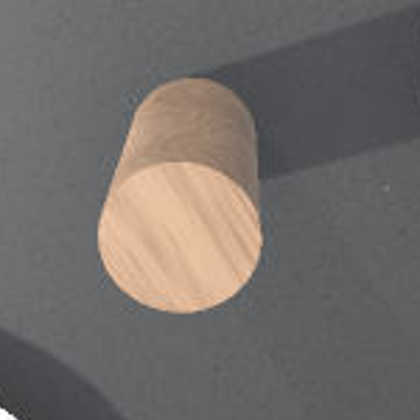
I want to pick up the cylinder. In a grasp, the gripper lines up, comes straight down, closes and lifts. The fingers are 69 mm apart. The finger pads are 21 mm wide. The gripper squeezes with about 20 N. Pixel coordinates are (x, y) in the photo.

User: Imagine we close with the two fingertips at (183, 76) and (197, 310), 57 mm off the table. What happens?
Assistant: It's held firmly, and lifts cleanly.
